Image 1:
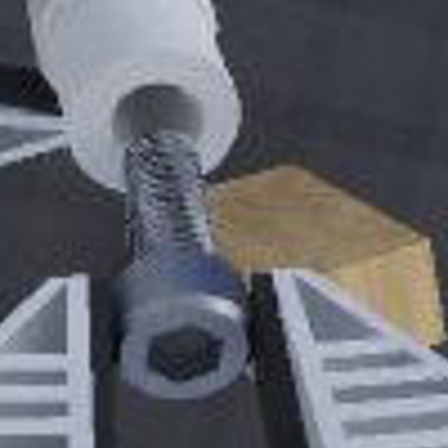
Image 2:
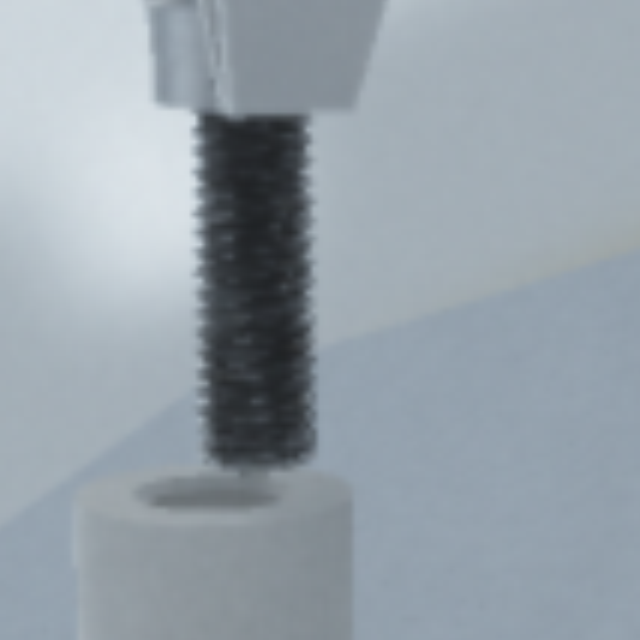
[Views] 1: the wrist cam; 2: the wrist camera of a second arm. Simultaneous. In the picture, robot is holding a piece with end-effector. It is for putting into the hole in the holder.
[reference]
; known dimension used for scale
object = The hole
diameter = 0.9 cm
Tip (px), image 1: [160, 159]
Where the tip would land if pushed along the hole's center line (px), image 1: [156, 147]
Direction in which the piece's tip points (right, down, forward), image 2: [0.03, 0.99, 0.13]
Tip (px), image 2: [257, 455]
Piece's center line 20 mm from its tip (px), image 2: [252, 147]
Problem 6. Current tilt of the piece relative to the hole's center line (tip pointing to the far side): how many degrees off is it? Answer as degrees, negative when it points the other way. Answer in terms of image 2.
7
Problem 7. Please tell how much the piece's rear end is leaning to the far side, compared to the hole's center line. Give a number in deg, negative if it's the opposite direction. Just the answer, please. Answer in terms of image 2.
-7
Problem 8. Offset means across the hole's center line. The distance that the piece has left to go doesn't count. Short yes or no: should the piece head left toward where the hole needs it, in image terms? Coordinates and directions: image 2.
Yes
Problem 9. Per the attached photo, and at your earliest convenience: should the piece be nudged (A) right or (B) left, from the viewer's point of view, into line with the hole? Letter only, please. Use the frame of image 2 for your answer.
B
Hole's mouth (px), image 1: [154, 124]
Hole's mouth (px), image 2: [214, 492]
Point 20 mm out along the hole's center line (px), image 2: [207, 181]
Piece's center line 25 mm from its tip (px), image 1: [179, 317]
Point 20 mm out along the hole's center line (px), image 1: [193, 243]
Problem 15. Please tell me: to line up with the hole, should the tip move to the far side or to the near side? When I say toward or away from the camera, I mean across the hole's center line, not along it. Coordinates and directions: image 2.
Near side
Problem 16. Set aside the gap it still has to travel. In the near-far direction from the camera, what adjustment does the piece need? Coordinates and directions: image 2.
Move it nearer the camera.
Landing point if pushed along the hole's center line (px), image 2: [257, 488]
